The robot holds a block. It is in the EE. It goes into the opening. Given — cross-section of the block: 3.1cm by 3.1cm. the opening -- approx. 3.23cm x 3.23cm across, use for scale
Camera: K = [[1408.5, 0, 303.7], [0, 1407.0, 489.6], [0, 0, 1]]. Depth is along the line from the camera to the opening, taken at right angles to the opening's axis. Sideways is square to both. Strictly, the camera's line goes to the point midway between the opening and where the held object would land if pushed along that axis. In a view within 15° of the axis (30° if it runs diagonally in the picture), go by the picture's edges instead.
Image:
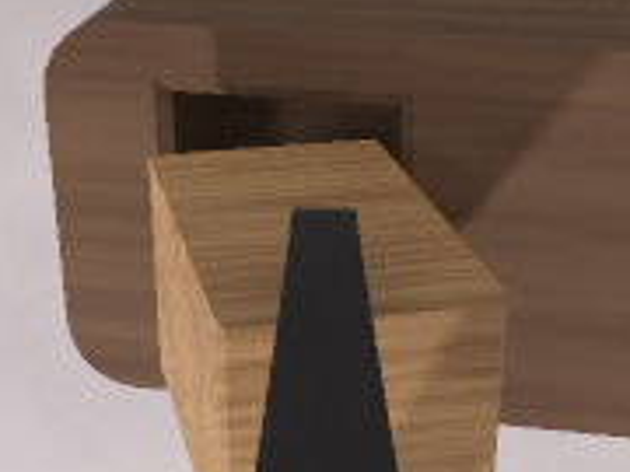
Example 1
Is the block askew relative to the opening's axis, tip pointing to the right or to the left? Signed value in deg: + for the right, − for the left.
-21
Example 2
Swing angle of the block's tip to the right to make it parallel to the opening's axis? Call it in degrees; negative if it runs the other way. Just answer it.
+21
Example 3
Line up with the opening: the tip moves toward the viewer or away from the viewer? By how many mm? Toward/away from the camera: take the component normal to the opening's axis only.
3.5 mm toward
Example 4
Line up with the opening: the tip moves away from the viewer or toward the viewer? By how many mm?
3.5 mm toward
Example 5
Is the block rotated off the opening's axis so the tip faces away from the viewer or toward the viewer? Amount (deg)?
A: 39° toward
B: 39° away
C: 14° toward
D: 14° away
D
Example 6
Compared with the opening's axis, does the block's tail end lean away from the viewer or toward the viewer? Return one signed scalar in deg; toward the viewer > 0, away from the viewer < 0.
+14
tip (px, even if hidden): (264, 254)
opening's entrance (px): (283, 214)
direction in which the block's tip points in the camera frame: [-0.22, -0.51, 0.83]
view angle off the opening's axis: 25°
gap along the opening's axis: 6.6 mm
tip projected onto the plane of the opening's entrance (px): (275, 236)
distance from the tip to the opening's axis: 3.5 mm
